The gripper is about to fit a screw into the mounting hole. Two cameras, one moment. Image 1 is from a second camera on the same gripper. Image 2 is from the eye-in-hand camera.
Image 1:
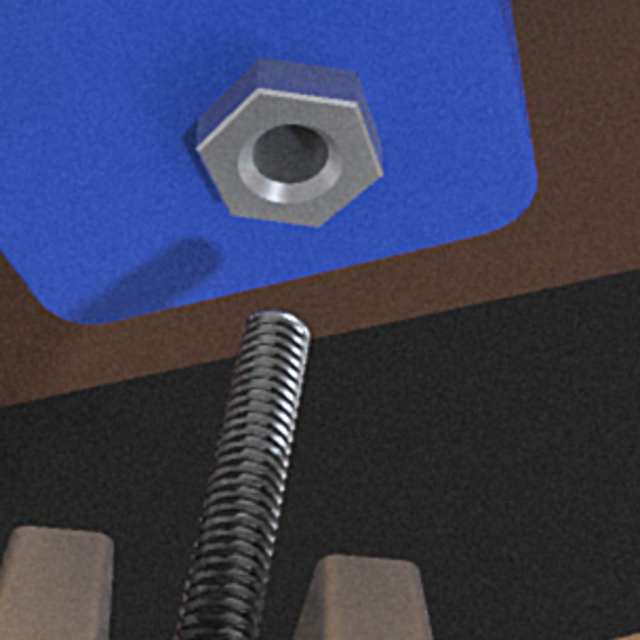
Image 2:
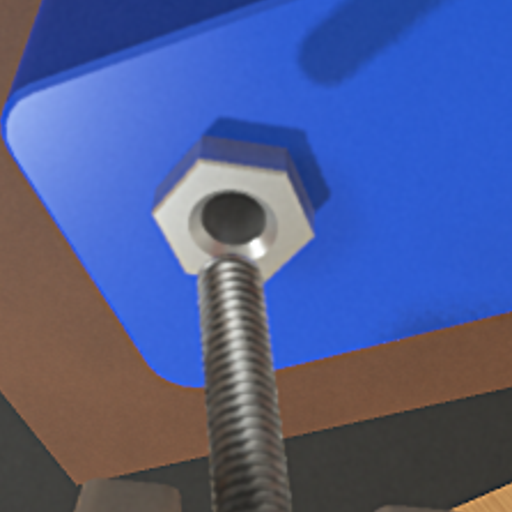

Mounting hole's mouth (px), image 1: (290, 164)
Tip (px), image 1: (276, 331)
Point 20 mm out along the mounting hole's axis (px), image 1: (288, 292)
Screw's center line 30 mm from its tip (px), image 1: (232, 553)
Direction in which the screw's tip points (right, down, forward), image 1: [0.18, -0.81, 0.56]
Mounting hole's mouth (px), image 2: (233, 226)
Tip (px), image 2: (229, 277)
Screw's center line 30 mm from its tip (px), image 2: (249, 477)
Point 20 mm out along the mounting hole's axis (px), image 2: (222, 328)
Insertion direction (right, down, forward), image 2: [0.05, -0.75, 0.66]
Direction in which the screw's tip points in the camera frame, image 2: [-0.09, -0.77, 0.63]
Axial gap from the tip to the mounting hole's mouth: 19 mm
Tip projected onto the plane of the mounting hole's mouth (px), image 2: (239, 180)
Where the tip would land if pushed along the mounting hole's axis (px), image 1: (278, 211)
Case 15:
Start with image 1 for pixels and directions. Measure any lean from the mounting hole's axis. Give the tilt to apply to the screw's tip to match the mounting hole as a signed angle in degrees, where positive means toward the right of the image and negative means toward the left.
-8°
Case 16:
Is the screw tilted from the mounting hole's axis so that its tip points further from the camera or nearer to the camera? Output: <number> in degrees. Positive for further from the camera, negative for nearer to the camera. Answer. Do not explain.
2
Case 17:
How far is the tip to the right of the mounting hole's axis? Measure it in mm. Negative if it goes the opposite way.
-1
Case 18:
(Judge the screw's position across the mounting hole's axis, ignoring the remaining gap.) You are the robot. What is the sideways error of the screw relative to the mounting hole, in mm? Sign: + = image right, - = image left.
-1 mm
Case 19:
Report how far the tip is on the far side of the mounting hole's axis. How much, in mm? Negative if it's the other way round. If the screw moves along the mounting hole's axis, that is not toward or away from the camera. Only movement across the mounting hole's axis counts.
8
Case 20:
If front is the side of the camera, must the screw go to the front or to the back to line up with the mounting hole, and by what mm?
To the front, 8 mm.
